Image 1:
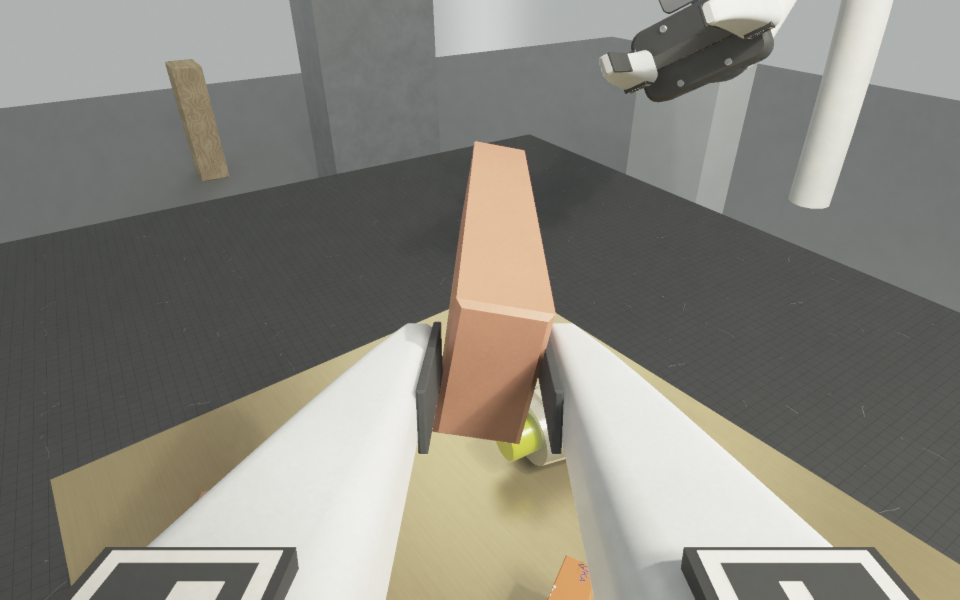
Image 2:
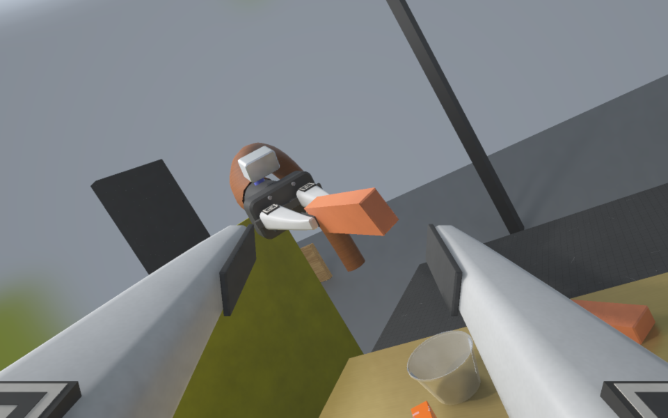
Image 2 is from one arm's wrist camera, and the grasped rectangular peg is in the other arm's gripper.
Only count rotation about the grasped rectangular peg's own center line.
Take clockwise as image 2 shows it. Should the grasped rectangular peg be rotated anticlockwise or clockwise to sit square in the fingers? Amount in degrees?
11 degrees clockwise
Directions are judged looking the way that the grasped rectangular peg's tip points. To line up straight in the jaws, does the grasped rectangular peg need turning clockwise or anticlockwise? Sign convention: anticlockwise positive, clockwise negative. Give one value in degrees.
+11
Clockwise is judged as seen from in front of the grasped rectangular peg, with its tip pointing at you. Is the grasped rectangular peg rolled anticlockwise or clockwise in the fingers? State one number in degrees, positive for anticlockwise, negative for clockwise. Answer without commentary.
+11
